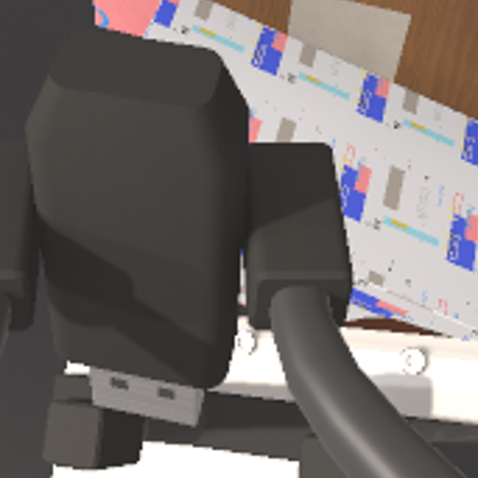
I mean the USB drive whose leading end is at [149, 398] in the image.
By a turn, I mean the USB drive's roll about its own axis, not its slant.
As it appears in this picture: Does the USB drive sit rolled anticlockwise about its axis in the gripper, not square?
no
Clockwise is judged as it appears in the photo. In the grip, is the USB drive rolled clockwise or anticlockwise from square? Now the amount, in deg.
clockwise, 14°
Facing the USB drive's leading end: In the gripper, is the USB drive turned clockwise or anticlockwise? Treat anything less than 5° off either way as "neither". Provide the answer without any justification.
anticlockwise
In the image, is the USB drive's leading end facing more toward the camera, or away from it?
away
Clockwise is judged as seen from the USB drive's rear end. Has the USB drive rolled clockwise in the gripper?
yes
